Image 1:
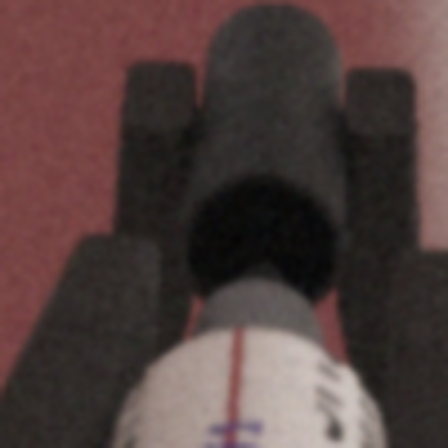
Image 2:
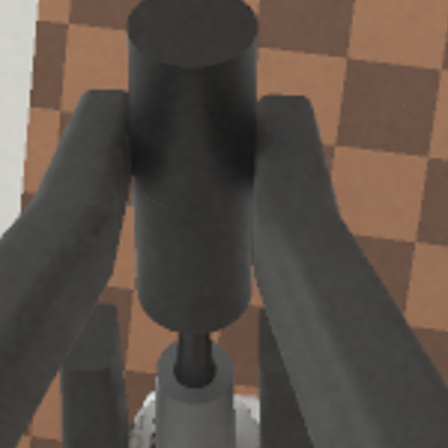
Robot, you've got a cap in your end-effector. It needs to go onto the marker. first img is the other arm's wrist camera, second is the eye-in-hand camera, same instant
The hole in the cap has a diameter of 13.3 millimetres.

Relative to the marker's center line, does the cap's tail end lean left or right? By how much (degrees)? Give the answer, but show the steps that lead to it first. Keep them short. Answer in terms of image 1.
Leading end at [261, 250]
30 mm back along its center line: [270, 113]
If it were straight, that would be at [269, 125]
The difference has a component of 0.3 px right
At about 9.56 px/mm, that's 0.3 / 9.56 = 0.0 mm
Its tail end leans asin(0.0 / 30) = 0° that way
Final answer: 0°
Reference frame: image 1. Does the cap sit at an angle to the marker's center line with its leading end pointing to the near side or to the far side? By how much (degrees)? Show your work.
Leading end at [261, 250]
30 mm back along its center line: [270, 113]
If it were straight, that would be at [269, 125]
The difference has a component of 12.6 px to the near side
At about 9.0 px/mm, that's 12.6 / 9.0 = 1.4 mm
Its tail end leans asin(1.4 / 30) = 3° that way, so its leading end points to the far side
Final answer: far side, 3°
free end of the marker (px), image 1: [260, 280]
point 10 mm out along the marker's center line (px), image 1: [263, 231]
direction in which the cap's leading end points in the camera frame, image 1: [-0.02, 0.27, -0.96]
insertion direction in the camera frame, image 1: [-0.01, 0.22, -0.97]
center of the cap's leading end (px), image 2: [194, 288]
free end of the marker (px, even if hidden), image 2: [194, 318]
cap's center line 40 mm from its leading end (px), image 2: [192, 45]
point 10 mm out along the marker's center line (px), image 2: [193, 267]
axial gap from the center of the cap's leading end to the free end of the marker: 6.0 mm
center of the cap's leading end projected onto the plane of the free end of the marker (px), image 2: [194, 318]
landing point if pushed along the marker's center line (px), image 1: [260, 281]
